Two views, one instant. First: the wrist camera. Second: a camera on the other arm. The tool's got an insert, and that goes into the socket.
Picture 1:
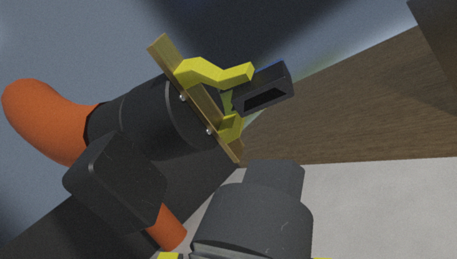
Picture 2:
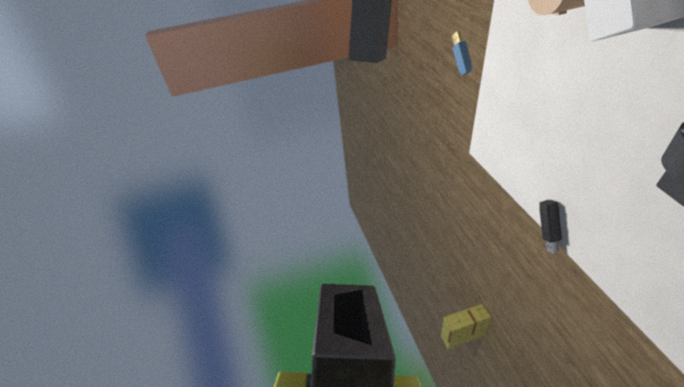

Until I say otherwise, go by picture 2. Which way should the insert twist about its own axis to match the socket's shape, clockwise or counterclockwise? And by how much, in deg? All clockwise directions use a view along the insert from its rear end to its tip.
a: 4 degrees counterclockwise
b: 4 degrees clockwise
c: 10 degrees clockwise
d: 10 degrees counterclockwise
d
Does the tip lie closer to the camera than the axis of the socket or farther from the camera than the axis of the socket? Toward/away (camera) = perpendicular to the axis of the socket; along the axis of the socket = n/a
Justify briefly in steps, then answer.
Picture 2: tip at (368, 59), socket at (350, 312)
Picture 1: tip at (272, 163), socket at (261, 98)
Let g be the gap along the axis, d the offset away from picture 2's camera, and s the offset to the right in picture 2
s ≈ 1.2 mm
In picture 2 it looks 52.2 mm out along the axis: 0.92 g + 0.39 d = 52.2
In picture 1 it looks 4.6 mm across the axis (right is positive): 0.92 d + 0.38 s = 4.6
Solving: g = 54.8 mm, d = 4.5 mm
=> Farther
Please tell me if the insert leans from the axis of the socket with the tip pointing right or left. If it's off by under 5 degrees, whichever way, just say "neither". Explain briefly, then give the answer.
Tip at (368, 59)
10 mm back along its center line: (372, 8)
If it were straight, that would be at (370, 11)
The difference has a component of 1.8 px right
At about 4.78 px/mm, that's 1.8 / 4.78 = 0.4 mm
Its rear end leans asin(0.4 / 10) = 2° that way, so its tip points left
=> neither
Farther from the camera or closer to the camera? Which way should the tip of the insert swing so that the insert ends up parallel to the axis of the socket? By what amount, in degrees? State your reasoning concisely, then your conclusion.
If it were straight, the insert would be seen about 104° from end-on
It's seen about 88° from end-on
Its rear end leans 104 - 88 = 16° closer to the camera, so its tip points farther from the camera
=> Closer, 16 degrees
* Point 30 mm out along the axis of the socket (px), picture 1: (261, 129)
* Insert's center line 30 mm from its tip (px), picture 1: (255, 229)
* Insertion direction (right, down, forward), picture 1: [0.10, -0.62, 0.78]
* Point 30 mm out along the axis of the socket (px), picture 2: (357, 175)
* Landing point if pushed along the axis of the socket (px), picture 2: (356, 304)
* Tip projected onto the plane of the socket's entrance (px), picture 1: (269, 97)
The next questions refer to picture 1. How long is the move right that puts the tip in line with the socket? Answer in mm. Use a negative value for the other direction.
-4.7
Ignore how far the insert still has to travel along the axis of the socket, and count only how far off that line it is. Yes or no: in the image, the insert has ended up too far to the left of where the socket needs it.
No
